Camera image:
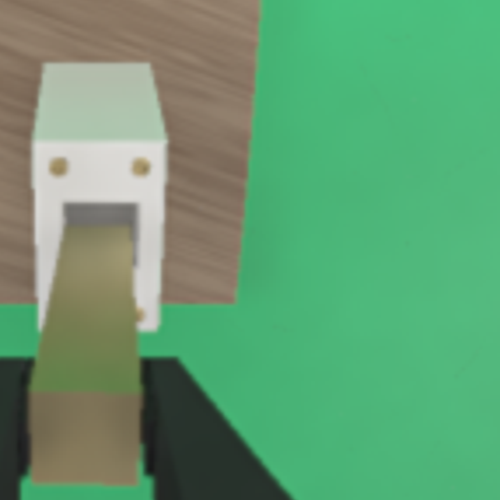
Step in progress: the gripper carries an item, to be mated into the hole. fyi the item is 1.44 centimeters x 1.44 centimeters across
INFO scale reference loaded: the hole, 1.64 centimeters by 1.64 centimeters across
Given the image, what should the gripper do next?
Tilt the item's back end 13° further from the camera, pivoting on its leading end. Shift the item 0.9 mm to the right and 1.4 mm nearer to the camera. Then slide it straight in.
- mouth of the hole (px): (100, 236)
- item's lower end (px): (97, 257)
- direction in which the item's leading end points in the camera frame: [0.03, -0.22, 0.97]
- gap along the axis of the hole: 6.8 mm
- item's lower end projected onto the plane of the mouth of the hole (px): (96, 241)
